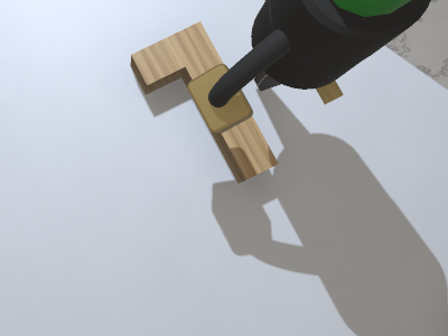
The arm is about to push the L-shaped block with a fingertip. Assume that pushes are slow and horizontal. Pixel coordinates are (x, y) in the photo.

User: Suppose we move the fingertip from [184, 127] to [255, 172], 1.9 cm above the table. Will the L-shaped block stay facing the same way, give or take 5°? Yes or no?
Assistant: No
